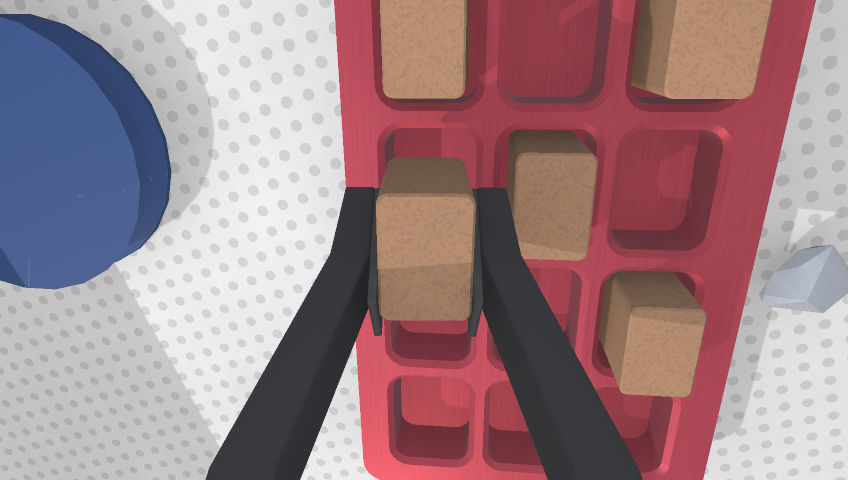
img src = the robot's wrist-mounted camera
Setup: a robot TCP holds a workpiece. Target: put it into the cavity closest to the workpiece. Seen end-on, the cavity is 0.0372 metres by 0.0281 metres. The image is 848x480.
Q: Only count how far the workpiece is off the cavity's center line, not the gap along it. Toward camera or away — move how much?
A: 2.1 mm toward the camera.
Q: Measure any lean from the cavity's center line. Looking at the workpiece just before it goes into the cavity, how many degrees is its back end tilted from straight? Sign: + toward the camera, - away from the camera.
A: +2°
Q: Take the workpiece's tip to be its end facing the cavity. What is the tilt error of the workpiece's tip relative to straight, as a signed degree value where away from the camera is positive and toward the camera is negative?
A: +2°
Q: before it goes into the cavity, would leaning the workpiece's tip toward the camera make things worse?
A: no
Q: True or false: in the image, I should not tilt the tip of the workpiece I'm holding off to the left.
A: True
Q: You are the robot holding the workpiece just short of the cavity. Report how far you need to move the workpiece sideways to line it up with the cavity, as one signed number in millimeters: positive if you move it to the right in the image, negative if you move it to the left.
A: -0.7 mm
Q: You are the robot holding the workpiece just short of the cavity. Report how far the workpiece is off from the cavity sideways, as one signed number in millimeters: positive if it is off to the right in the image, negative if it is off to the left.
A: +0.7 mm
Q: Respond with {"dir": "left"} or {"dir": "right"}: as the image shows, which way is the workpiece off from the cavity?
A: {"dir": "right"}
